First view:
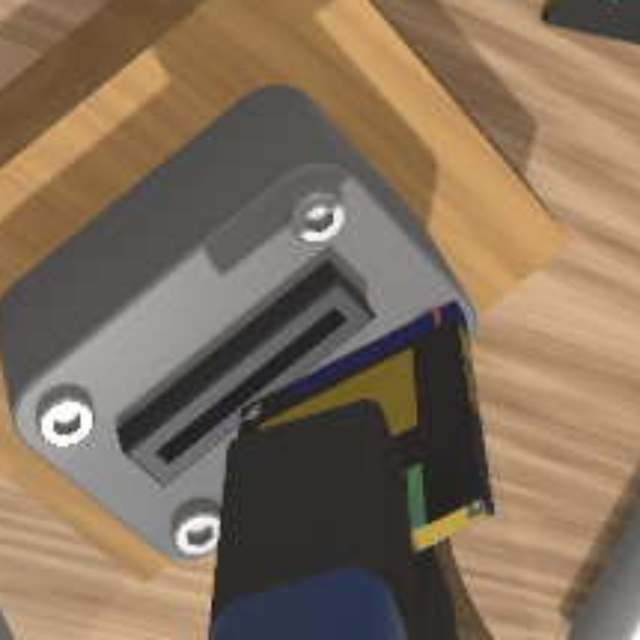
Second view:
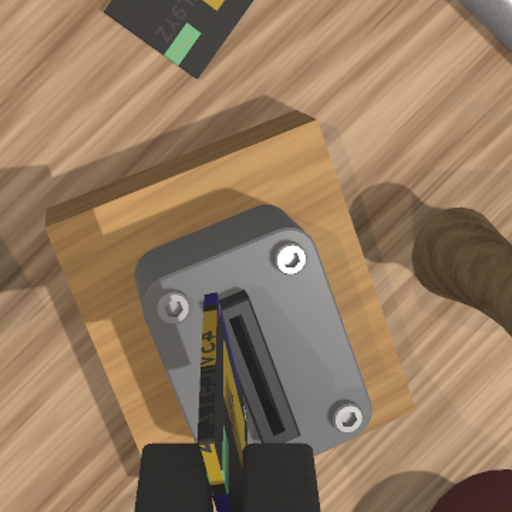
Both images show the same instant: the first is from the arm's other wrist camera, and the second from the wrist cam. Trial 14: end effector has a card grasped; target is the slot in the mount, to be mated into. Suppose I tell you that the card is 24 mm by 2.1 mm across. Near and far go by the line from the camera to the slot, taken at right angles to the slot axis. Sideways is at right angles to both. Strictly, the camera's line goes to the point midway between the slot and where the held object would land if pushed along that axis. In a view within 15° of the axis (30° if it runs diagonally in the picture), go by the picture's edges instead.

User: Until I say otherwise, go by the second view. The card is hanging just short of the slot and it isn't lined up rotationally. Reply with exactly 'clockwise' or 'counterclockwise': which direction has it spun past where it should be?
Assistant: clockwise
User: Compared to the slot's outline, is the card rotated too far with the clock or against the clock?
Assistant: with
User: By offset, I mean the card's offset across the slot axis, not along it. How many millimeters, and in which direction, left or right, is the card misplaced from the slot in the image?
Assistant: 3.2 mm, left
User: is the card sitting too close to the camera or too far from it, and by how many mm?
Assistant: too close to the camera, 12.5 mm
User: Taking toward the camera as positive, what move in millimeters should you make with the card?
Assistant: -12.5 mm
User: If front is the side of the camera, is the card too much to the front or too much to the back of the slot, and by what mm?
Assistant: Too much to the front, 12.5 mm.
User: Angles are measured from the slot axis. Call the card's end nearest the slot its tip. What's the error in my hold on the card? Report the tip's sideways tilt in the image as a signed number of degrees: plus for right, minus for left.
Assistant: 15°
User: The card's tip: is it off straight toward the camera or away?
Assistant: Toward, by 8°.
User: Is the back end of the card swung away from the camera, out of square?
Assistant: Yes
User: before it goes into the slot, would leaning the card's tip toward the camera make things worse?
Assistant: yes
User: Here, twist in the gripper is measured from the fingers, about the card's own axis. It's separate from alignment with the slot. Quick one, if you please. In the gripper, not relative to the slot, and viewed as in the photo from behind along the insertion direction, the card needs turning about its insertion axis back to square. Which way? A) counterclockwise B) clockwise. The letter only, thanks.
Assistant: B
